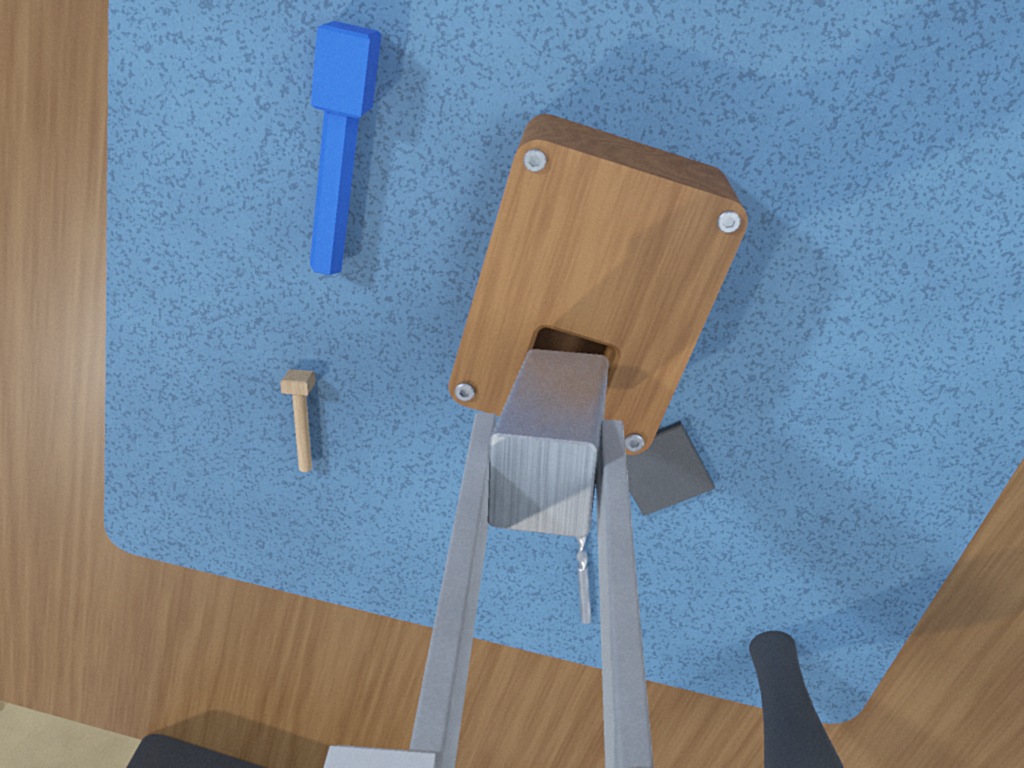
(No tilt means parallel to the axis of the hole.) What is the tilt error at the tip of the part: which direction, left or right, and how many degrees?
Right, 4°
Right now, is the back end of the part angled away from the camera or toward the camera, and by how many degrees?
Toward the camera, 7 degrees
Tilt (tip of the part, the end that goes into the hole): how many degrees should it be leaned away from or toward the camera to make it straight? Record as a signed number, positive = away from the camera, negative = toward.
-7°
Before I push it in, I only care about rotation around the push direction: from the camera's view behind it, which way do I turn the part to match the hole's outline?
Clockwise
